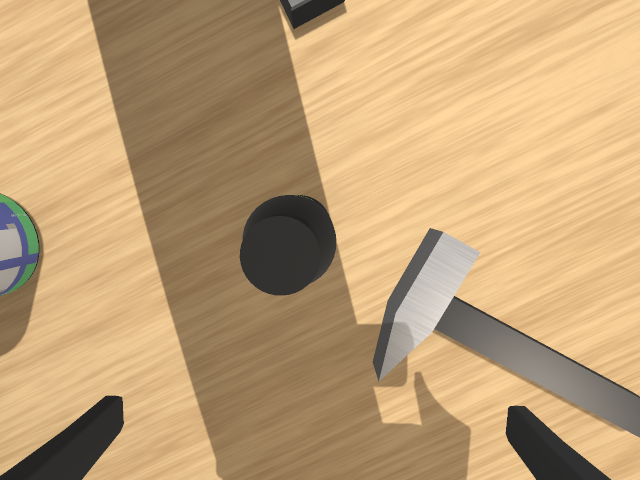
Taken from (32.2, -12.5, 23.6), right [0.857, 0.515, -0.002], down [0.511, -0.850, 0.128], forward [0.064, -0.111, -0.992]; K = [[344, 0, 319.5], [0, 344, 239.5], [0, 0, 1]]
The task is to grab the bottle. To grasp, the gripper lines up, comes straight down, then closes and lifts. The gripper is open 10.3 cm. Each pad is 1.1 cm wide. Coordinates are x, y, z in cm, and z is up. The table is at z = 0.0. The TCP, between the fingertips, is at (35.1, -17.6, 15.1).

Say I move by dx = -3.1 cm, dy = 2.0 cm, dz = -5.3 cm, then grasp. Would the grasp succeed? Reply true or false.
true

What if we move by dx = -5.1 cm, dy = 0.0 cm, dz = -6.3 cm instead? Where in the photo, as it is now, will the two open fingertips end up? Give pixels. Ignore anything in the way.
(99, 266) and (334, 272)
